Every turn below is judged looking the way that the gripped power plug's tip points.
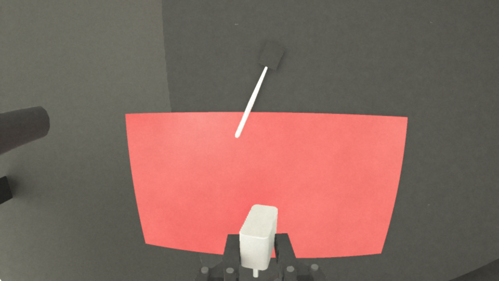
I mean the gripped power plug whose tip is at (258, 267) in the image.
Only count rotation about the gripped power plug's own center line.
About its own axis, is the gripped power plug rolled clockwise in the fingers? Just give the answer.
Yes

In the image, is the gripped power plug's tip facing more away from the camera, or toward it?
Away

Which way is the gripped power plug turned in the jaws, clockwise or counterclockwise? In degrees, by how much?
Clockwise, 15.8 degrees
